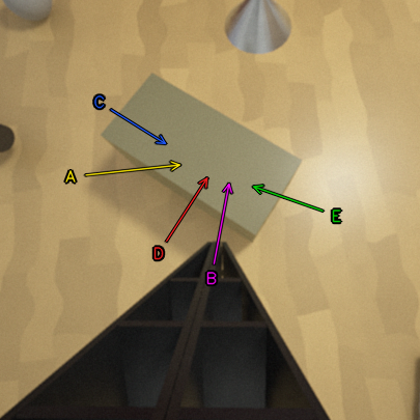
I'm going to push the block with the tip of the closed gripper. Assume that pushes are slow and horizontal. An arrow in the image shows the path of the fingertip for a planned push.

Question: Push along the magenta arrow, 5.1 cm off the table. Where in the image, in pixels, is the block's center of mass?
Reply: (205, 164)

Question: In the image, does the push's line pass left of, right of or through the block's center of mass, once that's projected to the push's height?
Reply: Right of it

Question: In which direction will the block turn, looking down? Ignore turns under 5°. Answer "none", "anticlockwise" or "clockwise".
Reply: anticlockwise
